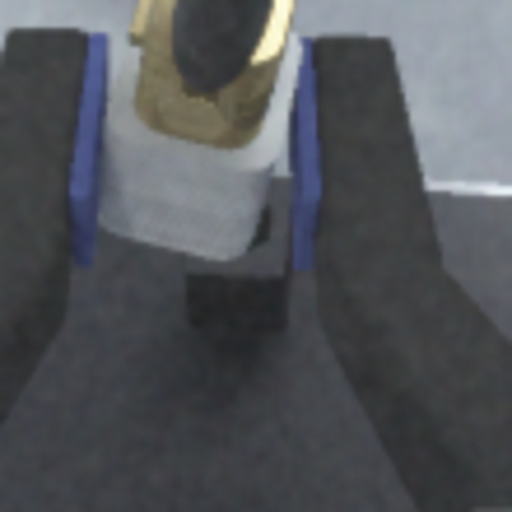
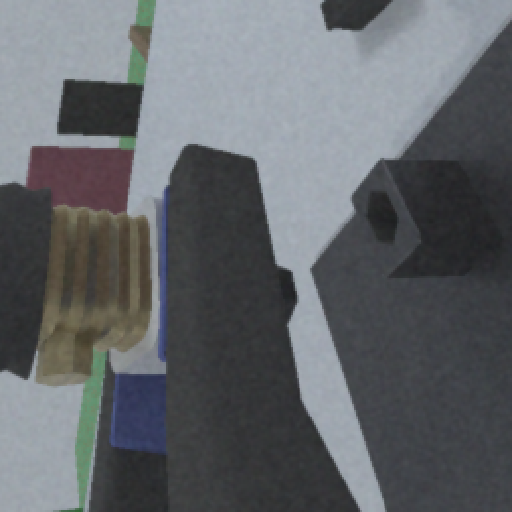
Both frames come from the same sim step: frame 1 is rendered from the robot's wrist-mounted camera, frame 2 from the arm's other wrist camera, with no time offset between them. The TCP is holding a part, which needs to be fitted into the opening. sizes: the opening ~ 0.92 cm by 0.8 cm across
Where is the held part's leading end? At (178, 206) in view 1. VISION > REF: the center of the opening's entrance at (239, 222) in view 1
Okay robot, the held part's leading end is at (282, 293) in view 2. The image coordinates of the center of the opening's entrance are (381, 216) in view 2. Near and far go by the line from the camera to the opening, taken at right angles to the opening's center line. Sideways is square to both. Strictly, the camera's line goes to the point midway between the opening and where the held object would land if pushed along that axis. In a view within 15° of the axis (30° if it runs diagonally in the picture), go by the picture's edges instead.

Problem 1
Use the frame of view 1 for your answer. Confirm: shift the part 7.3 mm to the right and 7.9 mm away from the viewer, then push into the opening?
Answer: Not yet. Tilt the part's tail end 10 degrees to the left, pivoting on its leading end. Roll it 6 degrees anticlockwise, as seen from its tail end. Then make that move, and push it straight in.
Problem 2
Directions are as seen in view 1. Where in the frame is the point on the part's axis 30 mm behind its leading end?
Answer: (213, 53)
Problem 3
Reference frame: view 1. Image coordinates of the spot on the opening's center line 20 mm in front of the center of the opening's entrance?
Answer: (234, 140)
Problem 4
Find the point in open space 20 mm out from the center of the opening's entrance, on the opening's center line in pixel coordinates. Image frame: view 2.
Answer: (277, 216)
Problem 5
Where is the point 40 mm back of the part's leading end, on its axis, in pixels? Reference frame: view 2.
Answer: (33, 272)
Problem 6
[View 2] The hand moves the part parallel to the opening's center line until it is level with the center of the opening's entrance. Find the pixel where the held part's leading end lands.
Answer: (390, 288)
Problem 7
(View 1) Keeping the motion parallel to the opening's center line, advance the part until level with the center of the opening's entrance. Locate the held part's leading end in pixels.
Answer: (188, 284)
